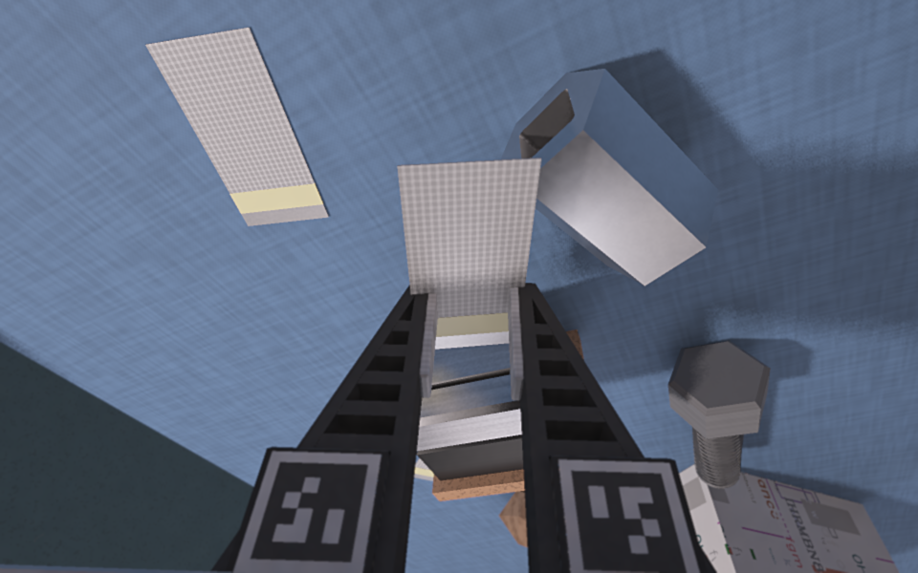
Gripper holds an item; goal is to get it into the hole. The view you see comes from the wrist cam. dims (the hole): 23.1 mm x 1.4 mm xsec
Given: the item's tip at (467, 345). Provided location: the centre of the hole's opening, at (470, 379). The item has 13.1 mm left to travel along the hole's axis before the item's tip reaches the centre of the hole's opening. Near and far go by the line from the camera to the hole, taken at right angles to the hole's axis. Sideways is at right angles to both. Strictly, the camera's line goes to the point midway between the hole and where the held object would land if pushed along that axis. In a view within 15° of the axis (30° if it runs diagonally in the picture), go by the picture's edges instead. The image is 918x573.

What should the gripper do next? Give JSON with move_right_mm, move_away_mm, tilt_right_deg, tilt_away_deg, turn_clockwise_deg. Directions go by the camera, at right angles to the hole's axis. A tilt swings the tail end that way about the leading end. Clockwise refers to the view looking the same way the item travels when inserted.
{"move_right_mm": -3.4, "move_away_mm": 2.7, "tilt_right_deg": -18, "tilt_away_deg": 11, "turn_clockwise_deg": 8}
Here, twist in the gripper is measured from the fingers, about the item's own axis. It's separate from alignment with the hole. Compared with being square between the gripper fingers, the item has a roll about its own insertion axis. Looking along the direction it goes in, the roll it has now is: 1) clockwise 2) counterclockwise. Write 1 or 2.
2
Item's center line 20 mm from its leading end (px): (468, 279)
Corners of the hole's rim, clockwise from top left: (426, 385), (516, 367), (517, 372), (426, 390)
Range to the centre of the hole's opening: 11.9 cm
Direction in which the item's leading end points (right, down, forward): [-0.01, 0.71, 0.71]
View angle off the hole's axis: 41°
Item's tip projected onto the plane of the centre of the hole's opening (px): (487, 379)
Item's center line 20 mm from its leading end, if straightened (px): (430, 282)
